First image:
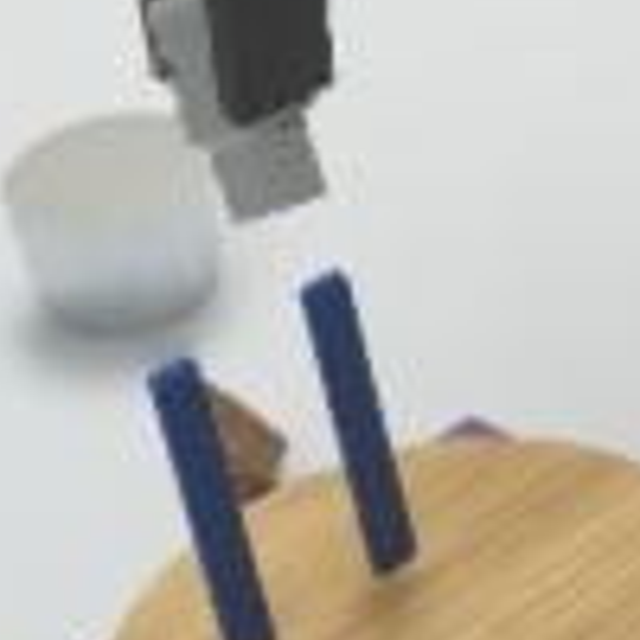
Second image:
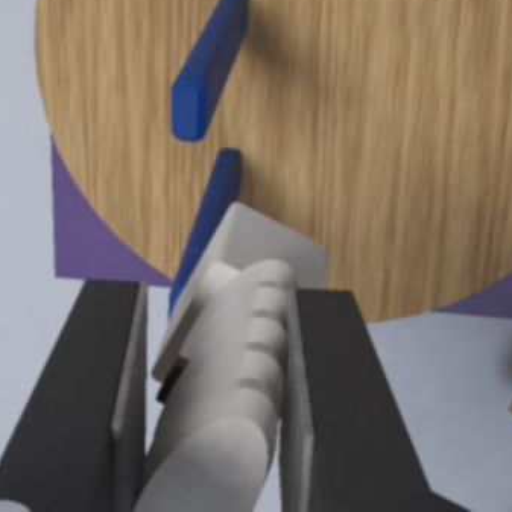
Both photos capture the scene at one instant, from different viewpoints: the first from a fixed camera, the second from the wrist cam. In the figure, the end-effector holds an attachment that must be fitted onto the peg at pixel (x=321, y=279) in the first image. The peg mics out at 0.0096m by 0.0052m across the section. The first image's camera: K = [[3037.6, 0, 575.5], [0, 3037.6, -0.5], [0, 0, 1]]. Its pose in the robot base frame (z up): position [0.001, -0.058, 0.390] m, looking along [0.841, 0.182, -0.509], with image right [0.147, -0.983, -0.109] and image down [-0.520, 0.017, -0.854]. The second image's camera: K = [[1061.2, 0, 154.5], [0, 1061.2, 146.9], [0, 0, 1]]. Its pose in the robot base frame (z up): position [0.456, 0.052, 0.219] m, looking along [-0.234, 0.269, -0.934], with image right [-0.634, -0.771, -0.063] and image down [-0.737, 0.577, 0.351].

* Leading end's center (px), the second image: (249, 278)
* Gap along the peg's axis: 26.6 mm
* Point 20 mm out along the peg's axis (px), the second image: (163, 164)
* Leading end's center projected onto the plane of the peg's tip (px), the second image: (267, 192)
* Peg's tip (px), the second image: (187, 112)
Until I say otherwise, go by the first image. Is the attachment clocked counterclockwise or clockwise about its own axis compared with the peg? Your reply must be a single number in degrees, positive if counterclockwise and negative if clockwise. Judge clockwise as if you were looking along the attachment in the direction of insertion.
-25
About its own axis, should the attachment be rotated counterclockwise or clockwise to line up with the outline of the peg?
Counterclockwise
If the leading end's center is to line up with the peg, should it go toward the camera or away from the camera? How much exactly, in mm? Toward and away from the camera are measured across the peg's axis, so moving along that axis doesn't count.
Away, 15.5 mm
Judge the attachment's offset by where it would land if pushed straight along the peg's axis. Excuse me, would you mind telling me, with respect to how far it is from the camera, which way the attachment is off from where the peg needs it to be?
Too near the camera
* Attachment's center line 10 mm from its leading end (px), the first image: (259, 145)
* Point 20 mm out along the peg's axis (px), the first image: (296, 182)
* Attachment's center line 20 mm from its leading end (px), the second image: (226, 374)
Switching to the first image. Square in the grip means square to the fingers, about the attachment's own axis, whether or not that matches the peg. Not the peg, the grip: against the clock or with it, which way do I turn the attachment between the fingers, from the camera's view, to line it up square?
against
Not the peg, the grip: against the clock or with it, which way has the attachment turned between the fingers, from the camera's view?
with
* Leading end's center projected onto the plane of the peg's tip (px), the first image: (309, 328)
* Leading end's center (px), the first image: (275, 196)
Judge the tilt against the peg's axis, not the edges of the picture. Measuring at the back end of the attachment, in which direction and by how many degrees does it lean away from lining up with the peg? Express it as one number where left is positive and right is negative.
+2°
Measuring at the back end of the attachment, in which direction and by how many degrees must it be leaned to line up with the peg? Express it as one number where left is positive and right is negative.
-2°
